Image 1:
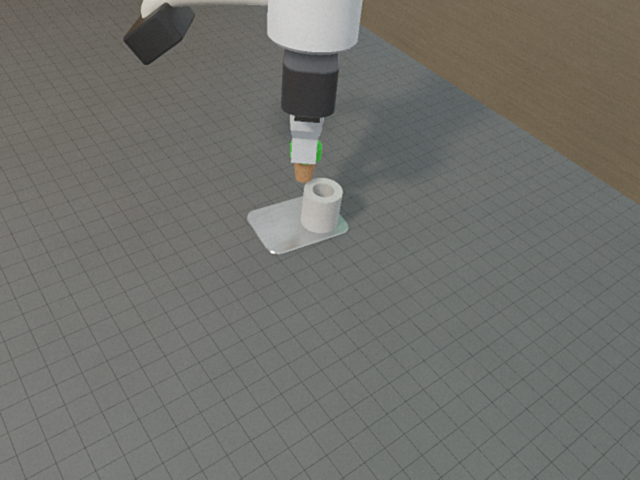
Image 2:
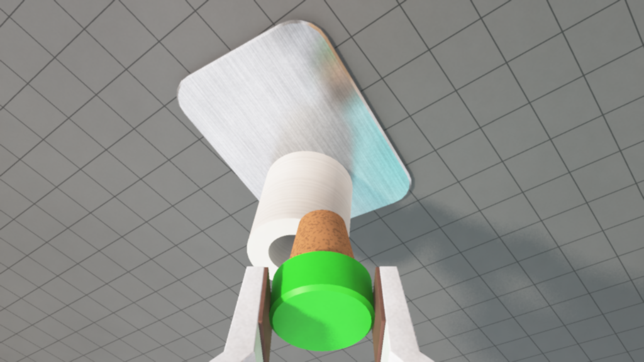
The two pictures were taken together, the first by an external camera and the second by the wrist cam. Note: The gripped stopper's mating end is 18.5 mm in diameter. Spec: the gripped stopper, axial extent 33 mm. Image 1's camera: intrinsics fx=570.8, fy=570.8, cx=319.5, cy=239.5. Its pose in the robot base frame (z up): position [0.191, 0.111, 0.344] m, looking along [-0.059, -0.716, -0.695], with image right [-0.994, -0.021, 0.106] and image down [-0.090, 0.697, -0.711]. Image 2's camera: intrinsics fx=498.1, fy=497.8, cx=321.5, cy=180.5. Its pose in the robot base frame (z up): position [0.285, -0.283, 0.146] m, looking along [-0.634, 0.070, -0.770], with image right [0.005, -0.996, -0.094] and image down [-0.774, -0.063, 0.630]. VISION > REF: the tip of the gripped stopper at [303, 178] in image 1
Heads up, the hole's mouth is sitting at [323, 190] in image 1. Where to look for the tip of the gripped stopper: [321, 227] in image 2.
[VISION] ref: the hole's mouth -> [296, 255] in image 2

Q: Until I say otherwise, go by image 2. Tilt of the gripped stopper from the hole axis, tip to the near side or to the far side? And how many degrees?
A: 2° to the far side

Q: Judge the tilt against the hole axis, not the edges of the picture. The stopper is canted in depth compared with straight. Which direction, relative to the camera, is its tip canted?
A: Away from the camera

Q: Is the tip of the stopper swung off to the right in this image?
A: No.

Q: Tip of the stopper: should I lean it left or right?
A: Right.

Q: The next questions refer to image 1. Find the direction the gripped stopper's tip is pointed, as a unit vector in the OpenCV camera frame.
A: [-0.08, 0.78, 0.63]

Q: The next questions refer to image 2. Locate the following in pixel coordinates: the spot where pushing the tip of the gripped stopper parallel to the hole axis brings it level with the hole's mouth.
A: [323, 217]

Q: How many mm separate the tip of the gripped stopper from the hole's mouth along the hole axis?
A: 4.1 mm

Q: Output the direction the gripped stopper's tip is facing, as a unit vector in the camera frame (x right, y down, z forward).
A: [0.00, -0.61, 0.79]

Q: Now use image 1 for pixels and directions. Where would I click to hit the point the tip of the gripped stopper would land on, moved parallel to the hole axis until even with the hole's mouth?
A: [303, 181]

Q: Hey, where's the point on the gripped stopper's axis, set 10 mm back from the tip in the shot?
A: [304, 168]

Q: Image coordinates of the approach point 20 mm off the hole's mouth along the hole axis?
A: [326, 171]

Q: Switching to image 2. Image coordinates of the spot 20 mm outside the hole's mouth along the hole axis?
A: [287, 305]

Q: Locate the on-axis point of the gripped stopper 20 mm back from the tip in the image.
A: [321, 279]

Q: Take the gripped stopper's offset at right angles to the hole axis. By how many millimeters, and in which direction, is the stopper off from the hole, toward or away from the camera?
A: 18.3 mm toward the camera

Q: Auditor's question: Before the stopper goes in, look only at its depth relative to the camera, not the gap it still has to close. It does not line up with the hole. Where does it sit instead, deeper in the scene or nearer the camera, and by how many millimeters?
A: Nearer the camera, 18.3 mm

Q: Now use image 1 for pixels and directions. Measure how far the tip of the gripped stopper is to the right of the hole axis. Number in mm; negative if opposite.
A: -17.8
